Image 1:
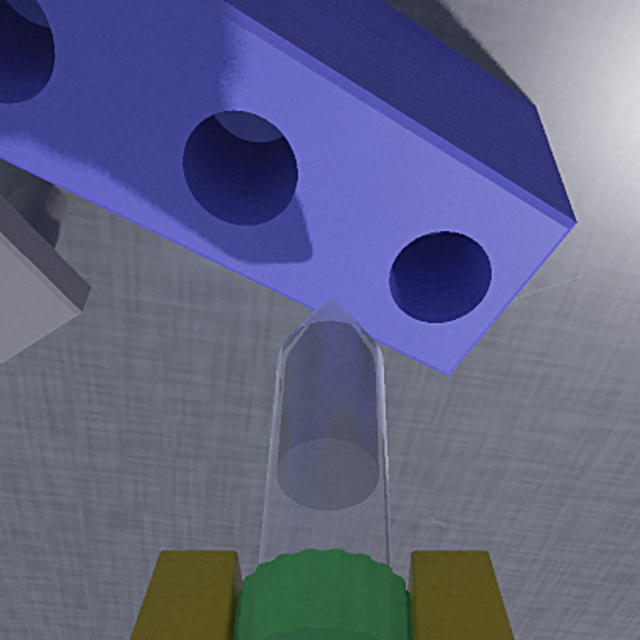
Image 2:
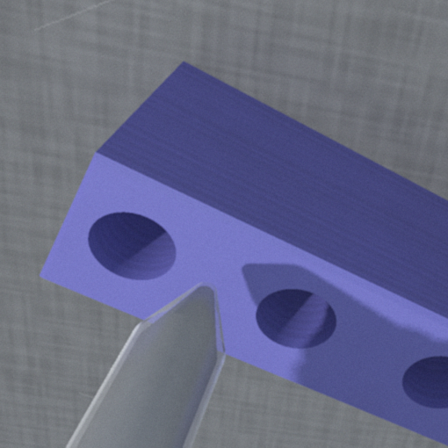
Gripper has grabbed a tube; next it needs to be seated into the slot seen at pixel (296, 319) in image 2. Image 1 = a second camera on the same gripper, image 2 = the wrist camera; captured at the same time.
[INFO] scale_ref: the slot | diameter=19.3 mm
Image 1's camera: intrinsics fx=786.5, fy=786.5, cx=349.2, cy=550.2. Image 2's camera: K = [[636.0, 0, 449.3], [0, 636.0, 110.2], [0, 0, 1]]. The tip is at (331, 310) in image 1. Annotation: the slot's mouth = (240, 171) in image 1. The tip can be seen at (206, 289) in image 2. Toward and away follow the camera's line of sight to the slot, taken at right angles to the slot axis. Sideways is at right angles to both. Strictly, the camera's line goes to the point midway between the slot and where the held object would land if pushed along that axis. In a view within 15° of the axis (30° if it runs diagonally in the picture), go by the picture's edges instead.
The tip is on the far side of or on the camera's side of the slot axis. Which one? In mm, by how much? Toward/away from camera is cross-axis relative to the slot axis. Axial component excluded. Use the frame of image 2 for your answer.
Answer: 13 mm to the camera's side
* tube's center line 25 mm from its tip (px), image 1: (329, 403)
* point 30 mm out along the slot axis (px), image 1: (222, 270)
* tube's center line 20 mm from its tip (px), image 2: (169, 367)
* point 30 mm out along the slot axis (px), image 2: (264, 432)
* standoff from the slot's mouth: 11 mm
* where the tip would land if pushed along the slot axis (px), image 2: (223, 254)
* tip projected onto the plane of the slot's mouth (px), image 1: (332, 274)
